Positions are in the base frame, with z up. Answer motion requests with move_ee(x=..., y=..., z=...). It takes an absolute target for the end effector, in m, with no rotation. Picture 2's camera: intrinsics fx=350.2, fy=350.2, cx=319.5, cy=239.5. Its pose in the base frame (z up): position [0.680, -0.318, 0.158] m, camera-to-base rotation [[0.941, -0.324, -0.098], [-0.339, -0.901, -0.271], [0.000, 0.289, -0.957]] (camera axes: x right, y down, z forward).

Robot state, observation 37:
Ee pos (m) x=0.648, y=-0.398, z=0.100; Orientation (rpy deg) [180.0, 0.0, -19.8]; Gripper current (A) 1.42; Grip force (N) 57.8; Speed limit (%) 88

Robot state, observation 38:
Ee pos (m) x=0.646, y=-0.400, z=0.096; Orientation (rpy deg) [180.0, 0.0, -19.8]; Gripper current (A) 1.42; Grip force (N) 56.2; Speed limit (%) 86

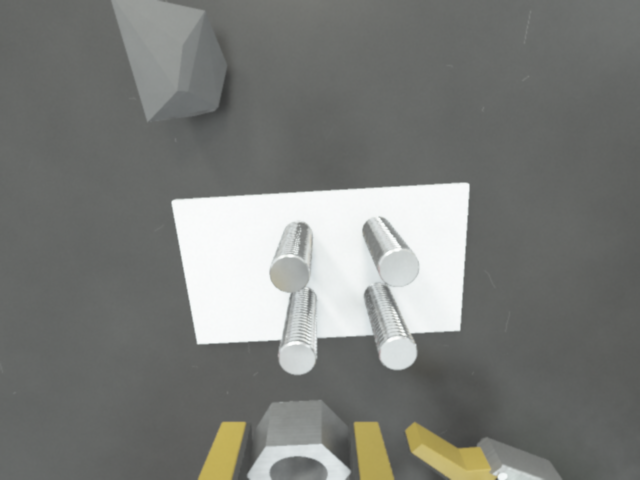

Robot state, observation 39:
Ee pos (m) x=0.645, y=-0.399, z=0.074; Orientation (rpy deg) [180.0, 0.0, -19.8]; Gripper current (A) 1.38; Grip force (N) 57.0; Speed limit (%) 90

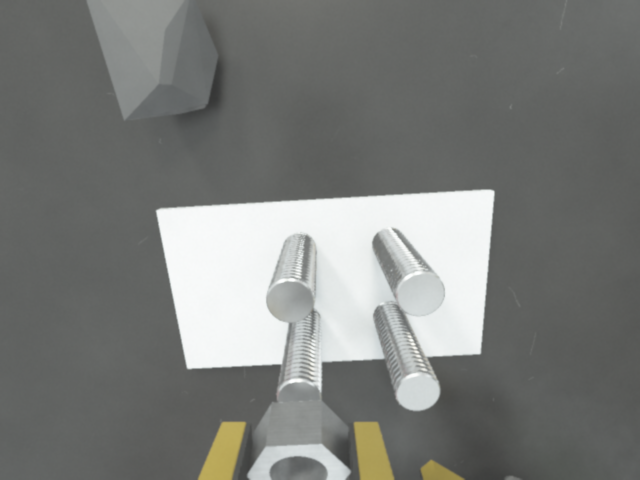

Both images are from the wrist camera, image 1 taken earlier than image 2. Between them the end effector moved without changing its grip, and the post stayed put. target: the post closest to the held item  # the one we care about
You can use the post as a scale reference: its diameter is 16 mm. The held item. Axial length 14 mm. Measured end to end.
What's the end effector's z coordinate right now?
0.074 m

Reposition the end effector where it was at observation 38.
move_ee(x=0.646, y=-0.400, z=0.096)
